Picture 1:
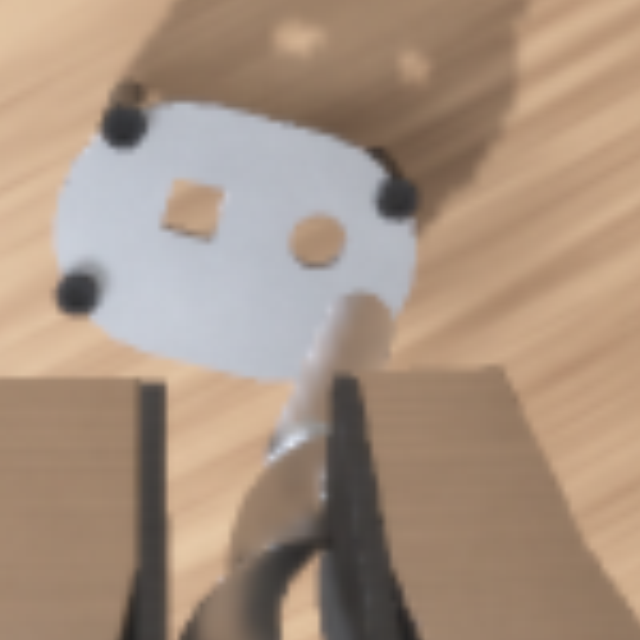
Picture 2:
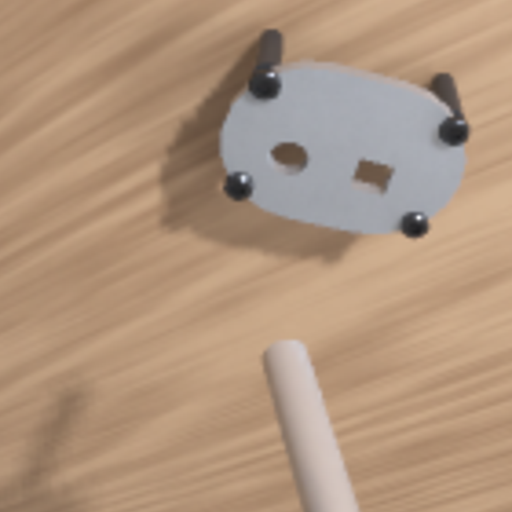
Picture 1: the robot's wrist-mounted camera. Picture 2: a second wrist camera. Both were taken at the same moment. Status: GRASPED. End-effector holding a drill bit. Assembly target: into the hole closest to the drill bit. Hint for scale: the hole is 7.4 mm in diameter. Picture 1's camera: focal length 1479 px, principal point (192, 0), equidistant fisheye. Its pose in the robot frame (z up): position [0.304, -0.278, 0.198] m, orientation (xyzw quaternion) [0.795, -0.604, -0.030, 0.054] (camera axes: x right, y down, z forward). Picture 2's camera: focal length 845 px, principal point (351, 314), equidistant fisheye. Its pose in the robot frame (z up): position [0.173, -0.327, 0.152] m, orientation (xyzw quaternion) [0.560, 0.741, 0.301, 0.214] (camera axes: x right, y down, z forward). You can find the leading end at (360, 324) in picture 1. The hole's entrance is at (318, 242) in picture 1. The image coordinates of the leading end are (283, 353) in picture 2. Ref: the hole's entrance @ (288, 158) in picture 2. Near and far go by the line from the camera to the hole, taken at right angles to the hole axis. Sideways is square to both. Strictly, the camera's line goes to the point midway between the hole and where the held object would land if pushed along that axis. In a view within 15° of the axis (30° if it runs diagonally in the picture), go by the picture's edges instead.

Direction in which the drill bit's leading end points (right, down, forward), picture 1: [0.22, -0.12, 0.97]
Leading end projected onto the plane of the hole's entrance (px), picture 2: (292, 181)
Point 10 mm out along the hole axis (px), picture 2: (286, 189)
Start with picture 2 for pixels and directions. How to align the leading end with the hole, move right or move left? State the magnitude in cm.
Left, 0.11 cm
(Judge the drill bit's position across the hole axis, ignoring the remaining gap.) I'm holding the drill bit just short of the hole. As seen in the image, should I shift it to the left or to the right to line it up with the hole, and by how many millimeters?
To the left, 1.1 mm
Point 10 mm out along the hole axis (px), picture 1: (326, 265)
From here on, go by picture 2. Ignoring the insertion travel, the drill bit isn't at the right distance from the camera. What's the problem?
It's too far from the camera.
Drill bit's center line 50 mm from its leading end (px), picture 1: (269, 570)
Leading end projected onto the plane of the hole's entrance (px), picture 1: (314, 203)
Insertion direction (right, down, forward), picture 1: [-0.02, -0.12, 0.99]
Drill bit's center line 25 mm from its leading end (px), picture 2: (323, 486)
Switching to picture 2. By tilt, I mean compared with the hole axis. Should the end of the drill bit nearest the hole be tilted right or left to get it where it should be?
right
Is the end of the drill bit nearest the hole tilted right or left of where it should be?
left
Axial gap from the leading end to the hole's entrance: 4.56 cm
